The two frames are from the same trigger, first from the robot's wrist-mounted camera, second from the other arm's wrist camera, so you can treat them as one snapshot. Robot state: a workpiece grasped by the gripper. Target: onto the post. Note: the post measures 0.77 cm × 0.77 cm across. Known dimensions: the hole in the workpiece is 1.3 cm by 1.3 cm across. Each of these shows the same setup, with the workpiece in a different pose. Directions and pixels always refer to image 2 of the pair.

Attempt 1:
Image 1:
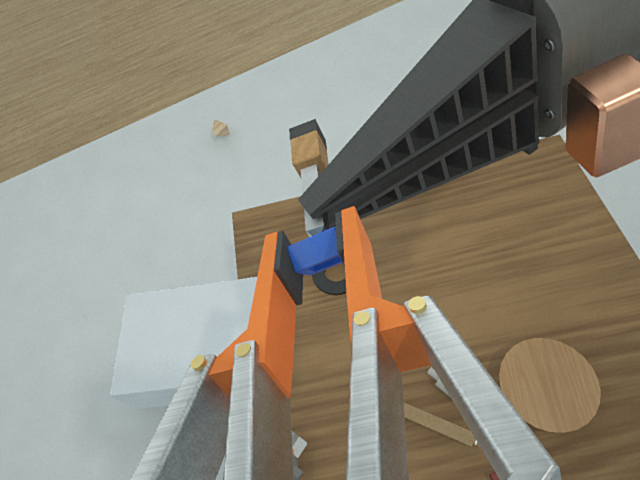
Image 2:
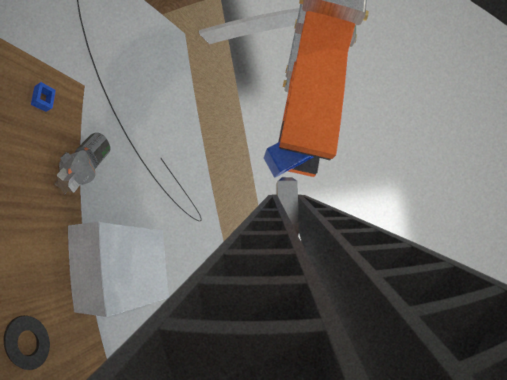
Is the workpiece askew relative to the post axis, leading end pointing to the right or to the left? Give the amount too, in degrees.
27° right

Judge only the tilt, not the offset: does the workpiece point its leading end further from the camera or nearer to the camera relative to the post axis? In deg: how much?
11° further

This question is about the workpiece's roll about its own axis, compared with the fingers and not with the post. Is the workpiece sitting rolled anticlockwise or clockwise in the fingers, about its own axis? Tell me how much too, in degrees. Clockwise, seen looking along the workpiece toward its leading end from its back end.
1° clockwise

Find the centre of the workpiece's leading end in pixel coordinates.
[298, 163]

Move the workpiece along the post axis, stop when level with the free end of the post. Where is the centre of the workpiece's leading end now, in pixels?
[299, 177]

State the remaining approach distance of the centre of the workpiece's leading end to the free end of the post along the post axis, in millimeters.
6 mm

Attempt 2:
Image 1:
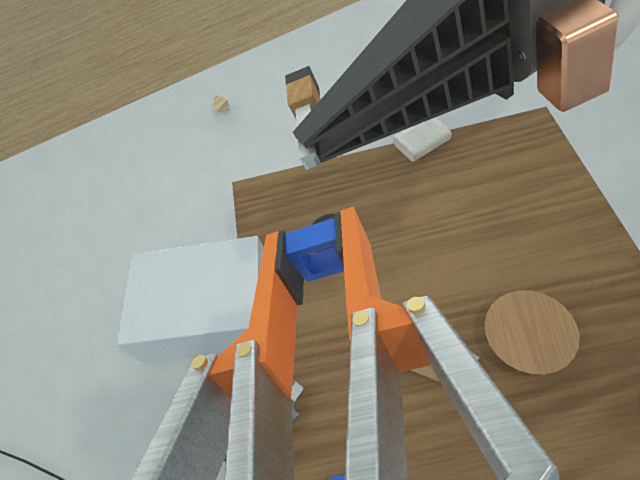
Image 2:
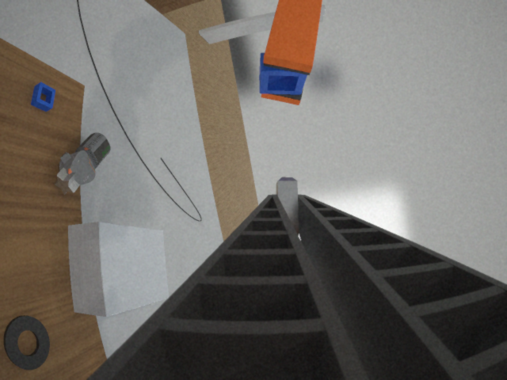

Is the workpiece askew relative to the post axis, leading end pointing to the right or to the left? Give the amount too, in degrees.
0°

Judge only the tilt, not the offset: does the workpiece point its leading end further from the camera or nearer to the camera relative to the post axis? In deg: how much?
0°

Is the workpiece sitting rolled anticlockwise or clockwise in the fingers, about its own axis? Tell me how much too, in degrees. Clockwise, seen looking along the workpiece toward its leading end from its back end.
0°

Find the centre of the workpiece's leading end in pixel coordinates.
[282, 83]

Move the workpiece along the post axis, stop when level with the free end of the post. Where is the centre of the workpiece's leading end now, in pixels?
[286, 178]

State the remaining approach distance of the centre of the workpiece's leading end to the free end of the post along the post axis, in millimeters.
44 mm

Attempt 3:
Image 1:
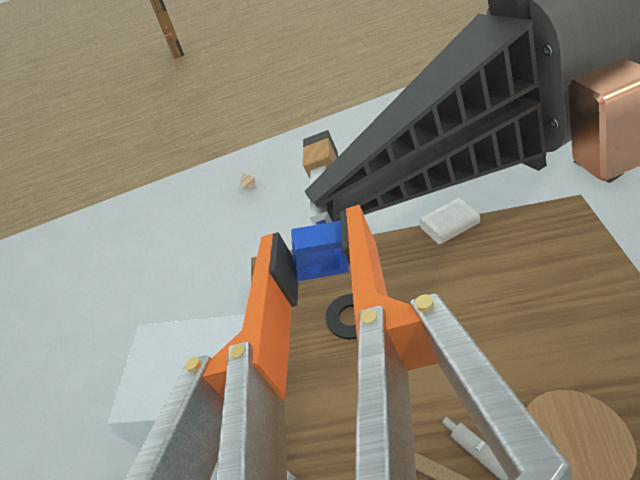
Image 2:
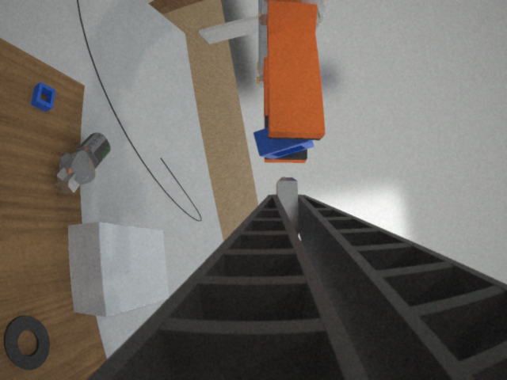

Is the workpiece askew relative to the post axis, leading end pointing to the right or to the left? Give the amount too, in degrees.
13° right

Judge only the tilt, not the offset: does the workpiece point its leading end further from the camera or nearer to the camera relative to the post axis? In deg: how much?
9° further

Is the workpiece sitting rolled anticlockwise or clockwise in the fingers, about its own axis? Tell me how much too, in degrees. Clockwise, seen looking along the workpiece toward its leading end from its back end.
22° clockwise

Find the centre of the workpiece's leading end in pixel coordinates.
[288, 151]

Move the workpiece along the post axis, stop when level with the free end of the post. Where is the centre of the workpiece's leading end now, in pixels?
[289, 178]

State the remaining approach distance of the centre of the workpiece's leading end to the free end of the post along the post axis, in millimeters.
12 mm

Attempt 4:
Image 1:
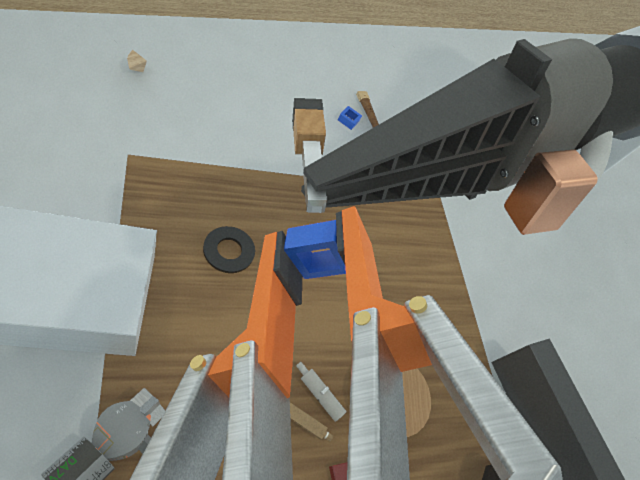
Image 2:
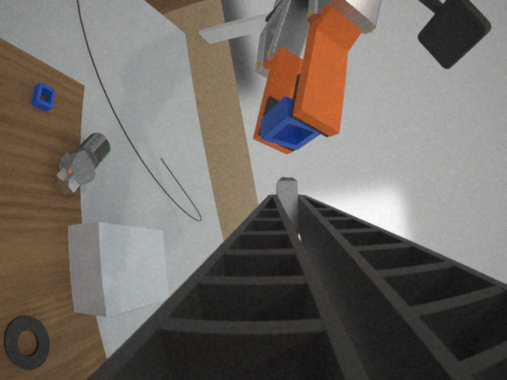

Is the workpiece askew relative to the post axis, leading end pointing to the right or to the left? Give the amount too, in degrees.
2° right

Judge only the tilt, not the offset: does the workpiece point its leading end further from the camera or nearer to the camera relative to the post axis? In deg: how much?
10° nearer

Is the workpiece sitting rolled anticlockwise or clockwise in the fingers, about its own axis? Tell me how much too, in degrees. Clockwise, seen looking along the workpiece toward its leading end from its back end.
0°

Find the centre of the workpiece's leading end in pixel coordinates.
[292, 135]

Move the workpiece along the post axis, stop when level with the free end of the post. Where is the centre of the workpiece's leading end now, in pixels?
[294, 178]

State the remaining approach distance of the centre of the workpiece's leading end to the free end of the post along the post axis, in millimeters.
18 mm
